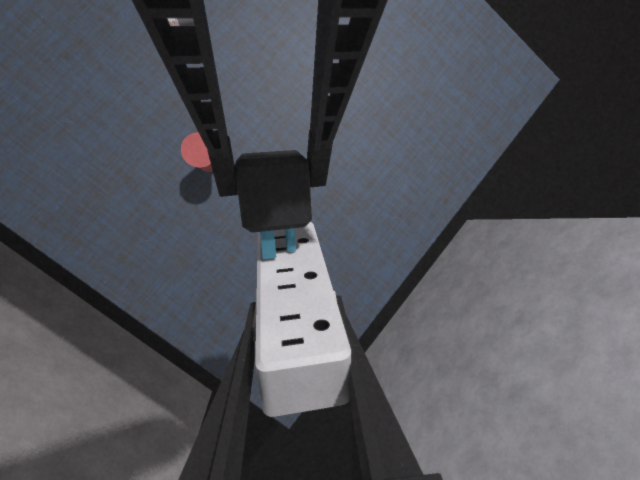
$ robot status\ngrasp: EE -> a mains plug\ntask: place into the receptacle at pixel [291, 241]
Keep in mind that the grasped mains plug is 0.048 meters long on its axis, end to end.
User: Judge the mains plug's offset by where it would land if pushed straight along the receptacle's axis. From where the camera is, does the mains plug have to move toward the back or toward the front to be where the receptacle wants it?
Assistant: back
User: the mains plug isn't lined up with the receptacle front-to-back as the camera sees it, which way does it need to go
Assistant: back, away from the camera
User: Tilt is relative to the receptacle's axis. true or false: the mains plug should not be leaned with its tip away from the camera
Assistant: false
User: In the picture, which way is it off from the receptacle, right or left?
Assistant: left
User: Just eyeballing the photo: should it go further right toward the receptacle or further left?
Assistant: It should go further right.
